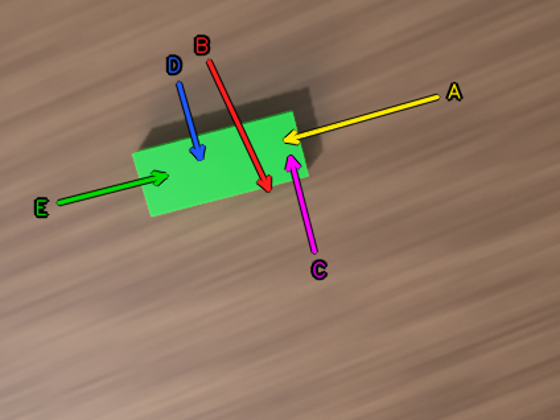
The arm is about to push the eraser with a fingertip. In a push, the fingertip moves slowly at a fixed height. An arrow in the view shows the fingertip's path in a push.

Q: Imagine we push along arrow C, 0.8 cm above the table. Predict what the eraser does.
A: It slides, and turns counterclockwise by about 20° (seen from above).
